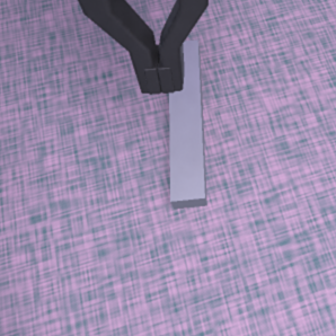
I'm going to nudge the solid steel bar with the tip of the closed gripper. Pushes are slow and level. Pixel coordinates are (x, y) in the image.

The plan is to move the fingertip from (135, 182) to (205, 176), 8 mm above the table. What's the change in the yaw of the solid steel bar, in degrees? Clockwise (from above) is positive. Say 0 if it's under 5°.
-26
